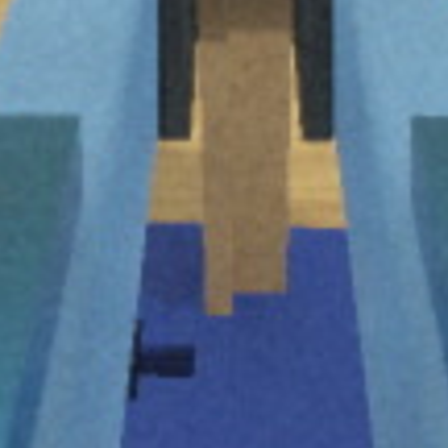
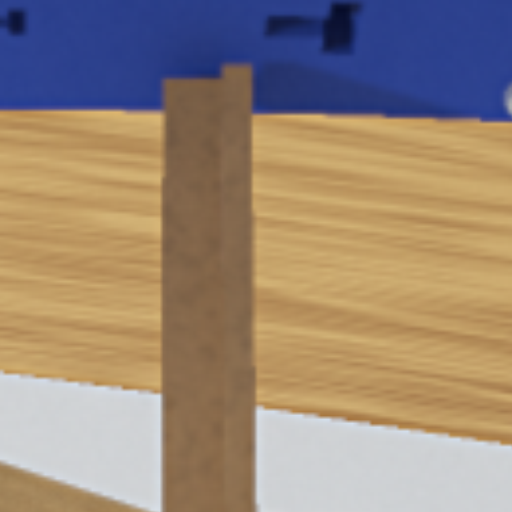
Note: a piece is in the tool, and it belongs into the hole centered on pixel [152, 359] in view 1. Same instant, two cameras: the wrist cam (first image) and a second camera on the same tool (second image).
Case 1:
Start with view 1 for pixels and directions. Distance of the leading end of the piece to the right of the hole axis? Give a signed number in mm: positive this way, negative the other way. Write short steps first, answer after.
Tip at (246, 279), hole at (152, 359)
Gap along the axis ≈ 1.2 mm
Pushed straight in, it lands at (246, 285)
Its miss has a component of 98.4 px to the right
Scale that way ≈ 10.6 px/mm
Offset = 98.4 / 10.6 = 9.3 mm
Answer: 9.3
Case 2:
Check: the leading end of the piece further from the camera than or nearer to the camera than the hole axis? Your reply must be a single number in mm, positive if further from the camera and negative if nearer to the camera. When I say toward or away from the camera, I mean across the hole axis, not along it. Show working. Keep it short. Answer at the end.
View 1: tip at (246, 279), hole at (152, 359)
View 2: tip at (206, 85), hole at (312, 27)
Let g be the gap along the axis, d the offset away from view 1's camera, and s the offset to the right in view 1
s ≈ 9.3 mm
In view 1 it looks 6.1 mm out along the axis: 0.43 g + 0.9 d - 0.05 s = 6.1
In view 2 it looks 4.7 mm out along the axis: 0.82 g + 0.57 d - 0.01 s = 4.7
Solving: g = 1.2 mm, d = 6.7 mm
Answer: 6.7
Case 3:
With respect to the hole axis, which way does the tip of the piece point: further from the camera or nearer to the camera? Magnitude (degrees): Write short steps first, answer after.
Tip at (246, 279)
30 mm back along its center line: (245, 93)
If it were straight, that would be at (242, 109)
The difference has a component of 16.4 px further from the camera
At about 10.28 px/mm, that's 16.4 / 10.28 = 1.6 mm
Its tail end leans asin(1.6 / 30) = 3° that way, so its tip points nearer to the camera
Answer: 3° nearer
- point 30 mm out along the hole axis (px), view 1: (136, 195)
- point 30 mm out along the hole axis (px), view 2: (325, 344)
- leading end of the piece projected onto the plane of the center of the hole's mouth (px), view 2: (206, 74)
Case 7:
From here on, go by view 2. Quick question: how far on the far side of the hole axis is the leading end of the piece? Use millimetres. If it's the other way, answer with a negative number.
6.8
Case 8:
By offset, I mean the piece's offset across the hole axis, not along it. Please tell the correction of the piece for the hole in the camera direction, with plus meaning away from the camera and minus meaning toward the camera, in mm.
-6.8 mm
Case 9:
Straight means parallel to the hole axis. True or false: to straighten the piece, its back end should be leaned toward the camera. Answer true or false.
true
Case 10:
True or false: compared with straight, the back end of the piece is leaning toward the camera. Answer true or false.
false
